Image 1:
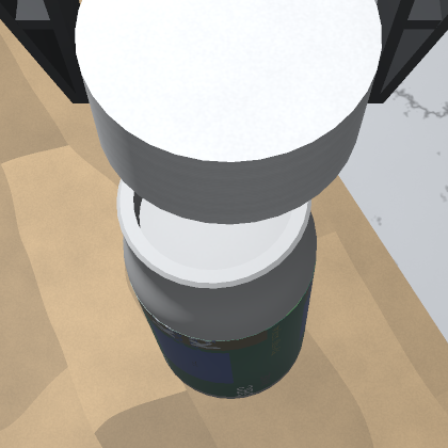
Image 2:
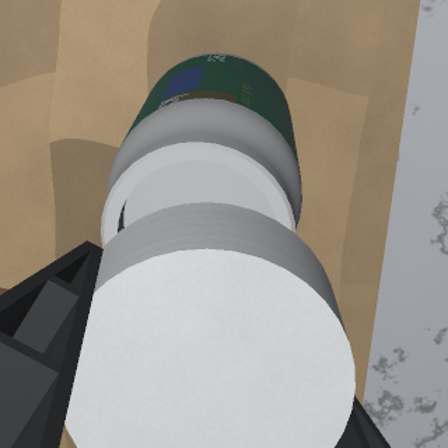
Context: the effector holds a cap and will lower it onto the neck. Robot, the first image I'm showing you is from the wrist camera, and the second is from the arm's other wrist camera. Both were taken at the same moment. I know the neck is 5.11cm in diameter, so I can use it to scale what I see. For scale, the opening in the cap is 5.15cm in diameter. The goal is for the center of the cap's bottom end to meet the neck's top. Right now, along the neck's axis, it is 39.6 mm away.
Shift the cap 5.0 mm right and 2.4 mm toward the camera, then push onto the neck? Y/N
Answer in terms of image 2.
No. That move goes the wrong way. Swing the cap's tail end 3 deg left, pivoting on its leading end. Shift the cap 5.0 mm left and 2.4 mm toward the camera. Then guide it straight on.
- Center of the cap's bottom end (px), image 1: (227, 106)
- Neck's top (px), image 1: (213, 195)
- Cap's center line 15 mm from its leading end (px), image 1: (228, 59)
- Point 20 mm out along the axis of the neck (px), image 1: (207, 155)
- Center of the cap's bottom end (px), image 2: (206, 323)
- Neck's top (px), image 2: (197, 237)
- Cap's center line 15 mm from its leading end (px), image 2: (206, 362)
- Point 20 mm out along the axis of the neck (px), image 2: (191, 270)
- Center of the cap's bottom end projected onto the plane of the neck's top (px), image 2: (215, 248)
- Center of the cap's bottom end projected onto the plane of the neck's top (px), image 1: (234, 195)
